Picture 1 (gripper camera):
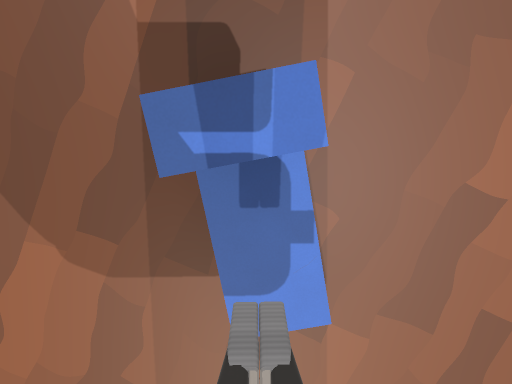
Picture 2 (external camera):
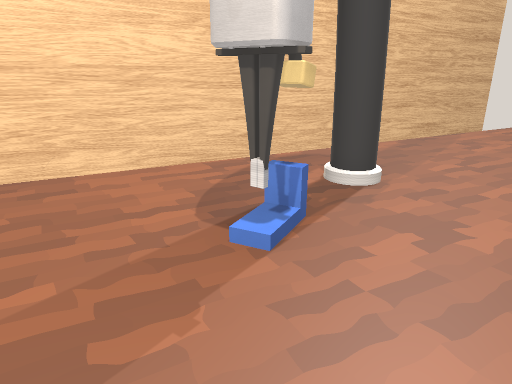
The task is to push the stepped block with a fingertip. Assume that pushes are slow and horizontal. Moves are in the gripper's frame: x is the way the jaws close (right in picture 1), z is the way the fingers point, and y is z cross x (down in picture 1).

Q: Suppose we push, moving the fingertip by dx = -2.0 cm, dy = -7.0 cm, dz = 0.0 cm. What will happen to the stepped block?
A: It slides, and turns clockwise by about 10° (seen from above).

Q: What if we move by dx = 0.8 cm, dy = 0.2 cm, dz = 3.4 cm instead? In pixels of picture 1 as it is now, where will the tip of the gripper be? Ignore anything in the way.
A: (277, 272)

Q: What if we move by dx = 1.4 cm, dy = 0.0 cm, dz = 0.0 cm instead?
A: (303, 313)

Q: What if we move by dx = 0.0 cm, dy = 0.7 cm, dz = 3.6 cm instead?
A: (258, 281)
